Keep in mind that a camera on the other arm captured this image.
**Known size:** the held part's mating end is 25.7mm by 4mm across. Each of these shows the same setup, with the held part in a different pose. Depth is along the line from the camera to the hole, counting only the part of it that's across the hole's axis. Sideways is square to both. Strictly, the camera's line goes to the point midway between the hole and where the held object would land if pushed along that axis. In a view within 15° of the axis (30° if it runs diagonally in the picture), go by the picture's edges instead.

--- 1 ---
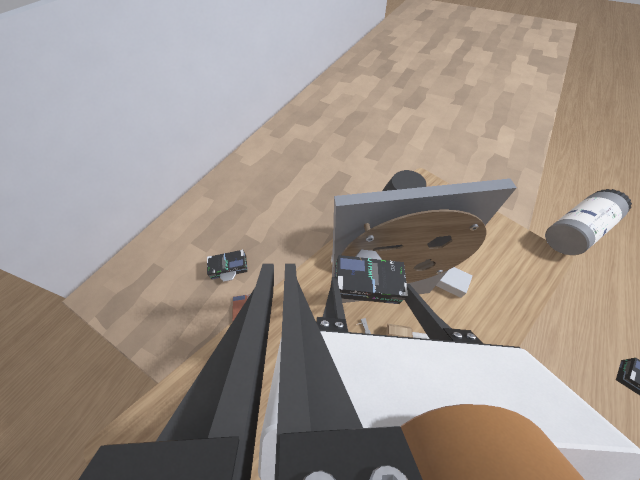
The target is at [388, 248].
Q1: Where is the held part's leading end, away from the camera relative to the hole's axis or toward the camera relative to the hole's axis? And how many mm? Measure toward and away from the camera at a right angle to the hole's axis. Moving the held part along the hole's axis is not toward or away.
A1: Toward, 6.7 mm

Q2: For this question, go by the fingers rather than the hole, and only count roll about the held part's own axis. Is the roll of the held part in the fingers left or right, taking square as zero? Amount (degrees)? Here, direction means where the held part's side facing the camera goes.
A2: Right, 1.3°

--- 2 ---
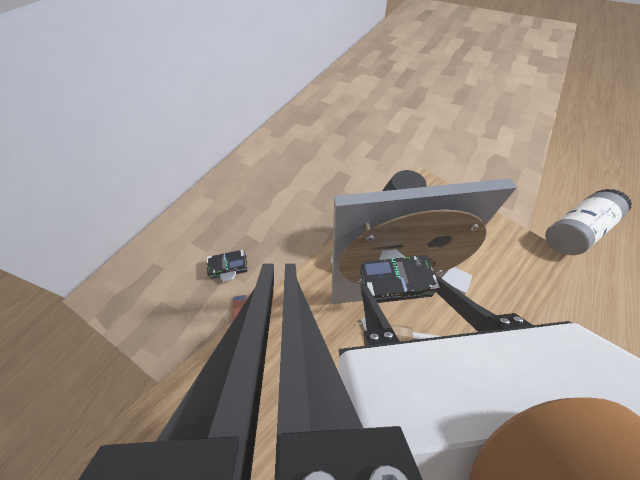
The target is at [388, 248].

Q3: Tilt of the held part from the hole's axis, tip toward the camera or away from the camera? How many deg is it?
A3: 0.0°

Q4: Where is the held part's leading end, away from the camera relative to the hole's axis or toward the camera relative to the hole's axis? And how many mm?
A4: 0.0 mm

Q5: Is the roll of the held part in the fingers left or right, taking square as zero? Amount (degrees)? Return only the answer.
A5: 0.0°

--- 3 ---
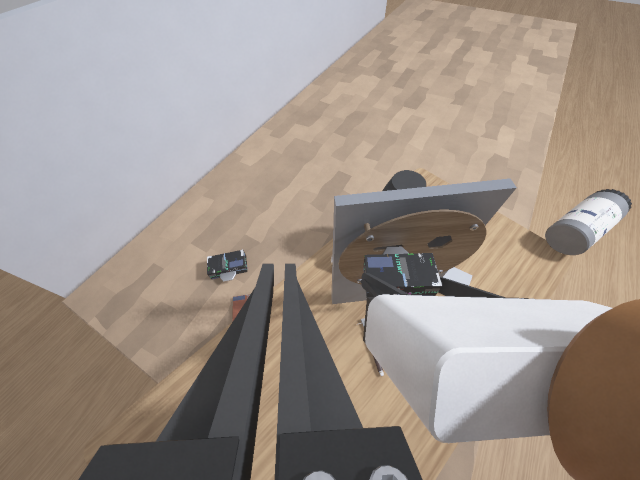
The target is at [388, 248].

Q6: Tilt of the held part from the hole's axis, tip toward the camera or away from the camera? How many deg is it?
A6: Away, 5.8°

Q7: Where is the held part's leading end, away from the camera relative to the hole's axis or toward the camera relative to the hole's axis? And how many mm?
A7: Toward, 1.6 mm

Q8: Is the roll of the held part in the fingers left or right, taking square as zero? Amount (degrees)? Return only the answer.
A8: Left, 14.2°

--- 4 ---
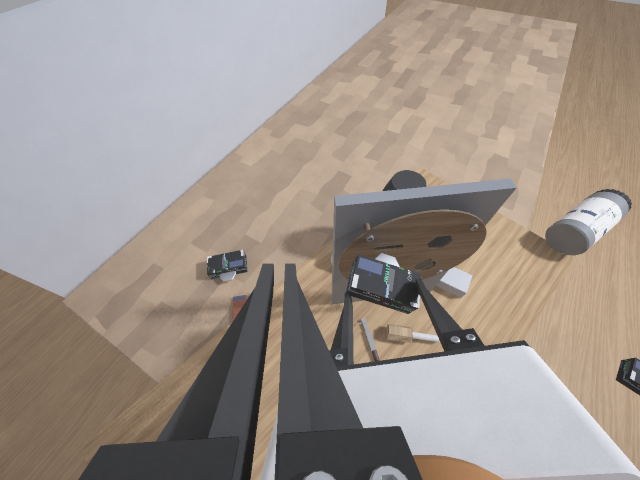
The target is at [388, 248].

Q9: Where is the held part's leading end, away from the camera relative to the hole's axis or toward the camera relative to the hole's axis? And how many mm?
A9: Away, 0.9 mm

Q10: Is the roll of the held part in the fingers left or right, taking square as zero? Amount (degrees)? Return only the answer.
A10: Right, 27.7°

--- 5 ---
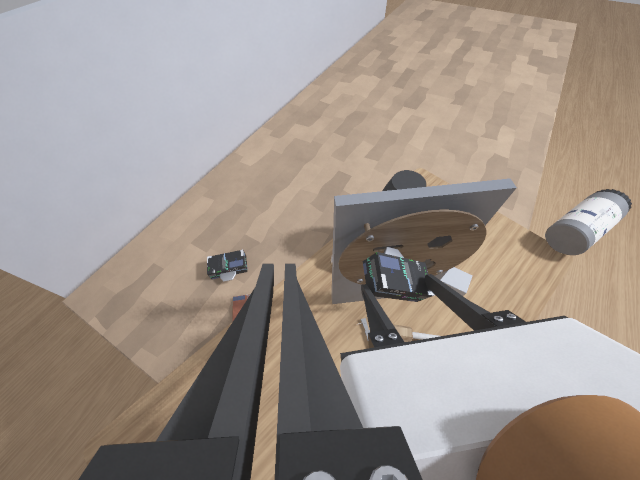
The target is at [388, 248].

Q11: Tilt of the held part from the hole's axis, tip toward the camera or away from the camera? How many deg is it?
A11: Toward, 2.3°

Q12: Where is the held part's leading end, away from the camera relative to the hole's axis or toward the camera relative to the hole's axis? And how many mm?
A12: Toward, 0.1 mm

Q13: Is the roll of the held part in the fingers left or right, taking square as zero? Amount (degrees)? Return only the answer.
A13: Right, 30.3°

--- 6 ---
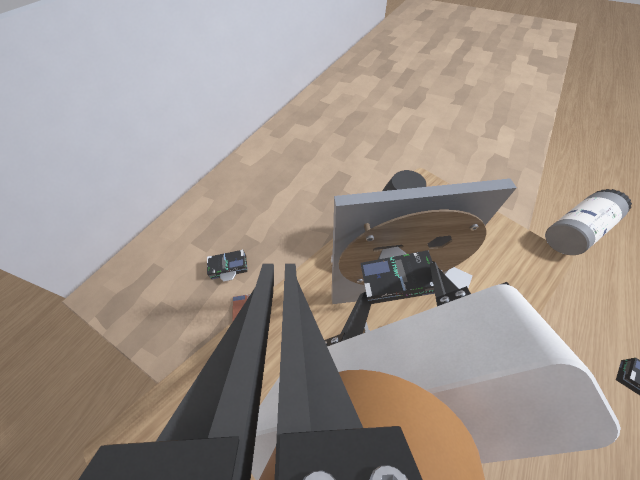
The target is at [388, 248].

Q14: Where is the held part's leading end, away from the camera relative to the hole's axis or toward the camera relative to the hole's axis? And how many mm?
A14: Toward, 4.9 mm

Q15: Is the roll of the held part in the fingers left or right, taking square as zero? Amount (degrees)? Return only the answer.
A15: Right, 22.6°

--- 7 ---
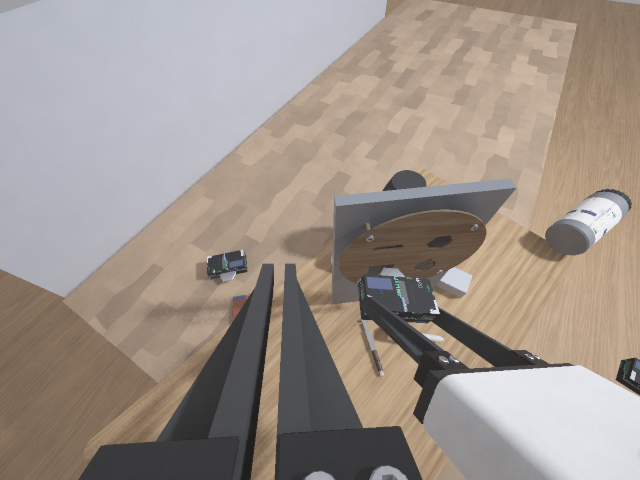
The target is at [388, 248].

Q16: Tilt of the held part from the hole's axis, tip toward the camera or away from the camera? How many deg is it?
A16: Away, 6.7°

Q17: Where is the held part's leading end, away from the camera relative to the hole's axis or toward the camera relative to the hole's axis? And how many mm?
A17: Away, 0.4 mm

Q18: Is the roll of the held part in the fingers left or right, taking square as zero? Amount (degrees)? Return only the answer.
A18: Left, 18.6°

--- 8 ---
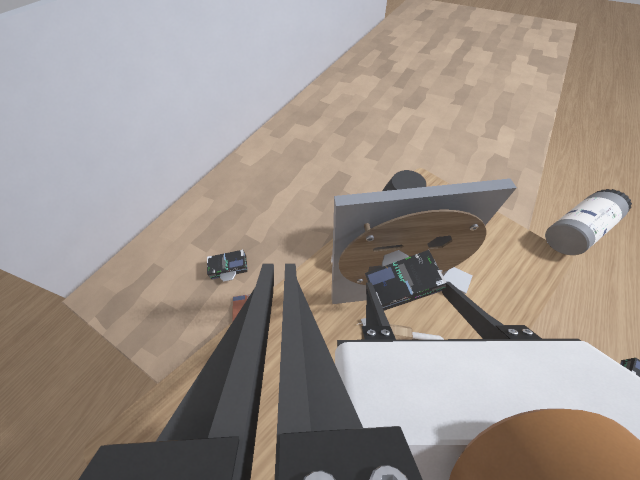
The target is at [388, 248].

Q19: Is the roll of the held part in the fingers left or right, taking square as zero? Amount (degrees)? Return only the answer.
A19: Left, 17.3°
